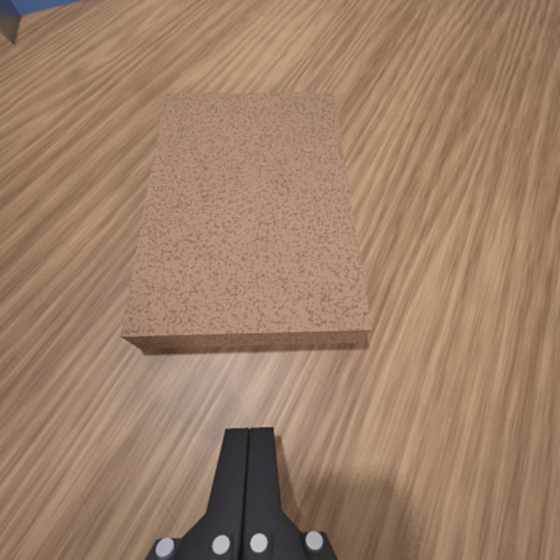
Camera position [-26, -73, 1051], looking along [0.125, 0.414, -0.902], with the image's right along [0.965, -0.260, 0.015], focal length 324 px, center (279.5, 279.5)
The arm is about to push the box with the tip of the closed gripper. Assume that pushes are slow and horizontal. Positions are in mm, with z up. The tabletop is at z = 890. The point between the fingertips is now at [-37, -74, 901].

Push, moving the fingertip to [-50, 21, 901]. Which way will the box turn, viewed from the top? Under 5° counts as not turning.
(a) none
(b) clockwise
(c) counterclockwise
b

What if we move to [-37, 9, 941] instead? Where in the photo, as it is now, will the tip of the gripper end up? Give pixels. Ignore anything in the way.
[198, 225]
